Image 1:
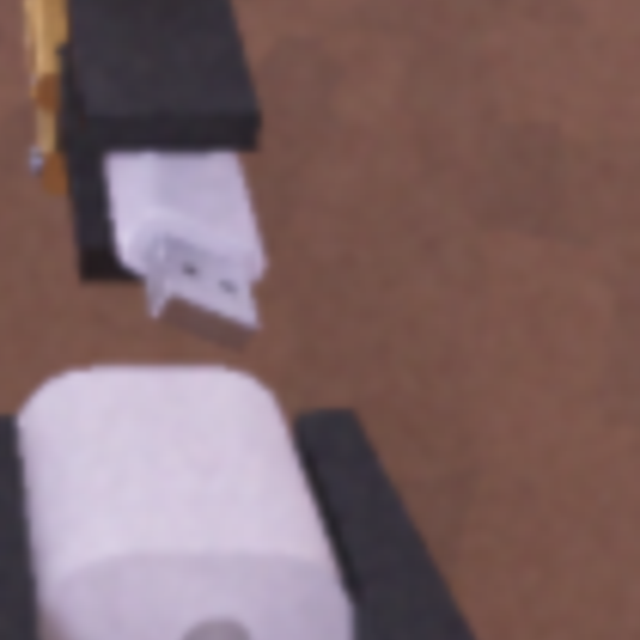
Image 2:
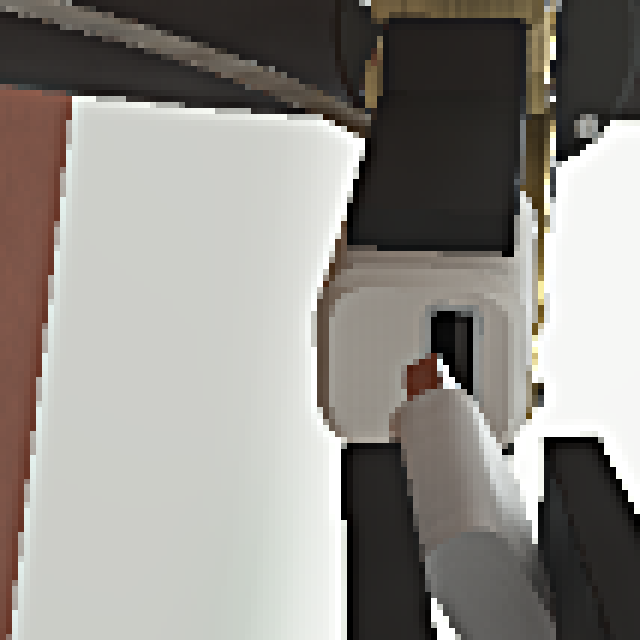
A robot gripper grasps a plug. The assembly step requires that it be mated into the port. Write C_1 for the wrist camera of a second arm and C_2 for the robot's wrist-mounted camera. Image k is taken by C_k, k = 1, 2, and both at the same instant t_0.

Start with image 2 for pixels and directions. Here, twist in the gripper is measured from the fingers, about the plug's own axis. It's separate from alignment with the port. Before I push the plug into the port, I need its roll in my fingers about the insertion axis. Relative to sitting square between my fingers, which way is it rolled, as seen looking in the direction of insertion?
Counterclockwise
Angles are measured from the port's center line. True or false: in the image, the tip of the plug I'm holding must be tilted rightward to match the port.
True
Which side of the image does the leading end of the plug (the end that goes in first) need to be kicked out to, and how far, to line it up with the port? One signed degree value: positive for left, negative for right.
-10.9°
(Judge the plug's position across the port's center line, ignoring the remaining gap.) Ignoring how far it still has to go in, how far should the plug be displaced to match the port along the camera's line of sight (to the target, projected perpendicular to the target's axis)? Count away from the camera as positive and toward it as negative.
+7.6 mm
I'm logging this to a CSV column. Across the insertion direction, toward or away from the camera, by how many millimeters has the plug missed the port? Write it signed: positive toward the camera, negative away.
7.6
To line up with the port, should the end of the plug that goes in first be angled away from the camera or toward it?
toward
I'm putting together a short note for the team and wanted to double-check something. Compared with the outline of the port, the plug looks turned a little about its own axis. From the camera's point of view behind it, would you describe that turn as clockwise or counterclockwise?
Counterclockwise
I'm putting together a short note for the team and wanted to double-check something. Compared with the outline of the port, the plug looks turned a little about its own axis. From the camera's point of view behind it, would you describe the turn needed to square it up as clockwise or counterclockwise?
Clockwise
